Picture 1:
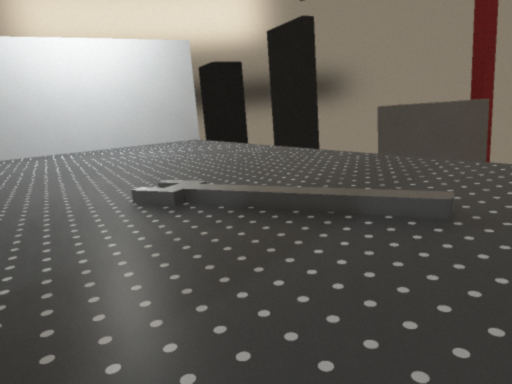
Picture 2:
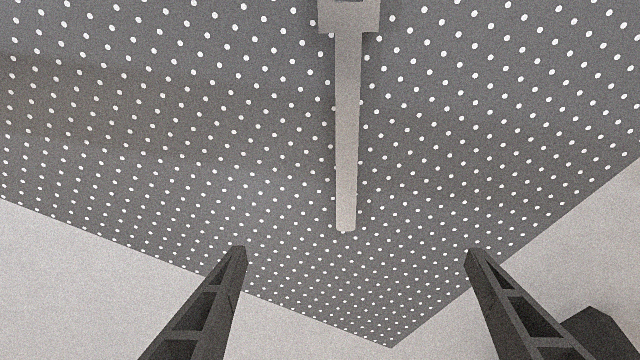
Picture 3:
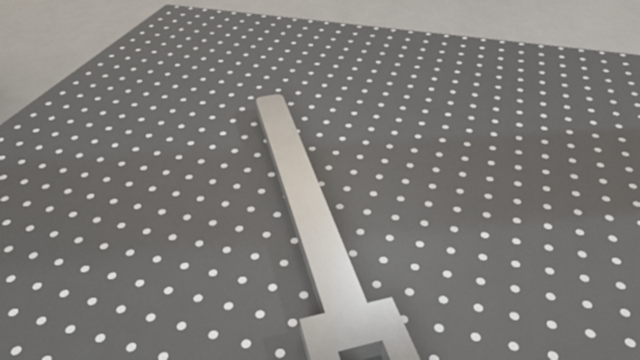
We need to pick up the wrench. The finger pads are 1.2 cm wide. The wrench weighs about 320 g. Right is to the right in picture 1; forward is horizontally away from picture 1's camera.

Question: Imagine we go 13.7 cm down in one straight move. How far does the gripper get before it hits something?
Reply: About 13.1 cm
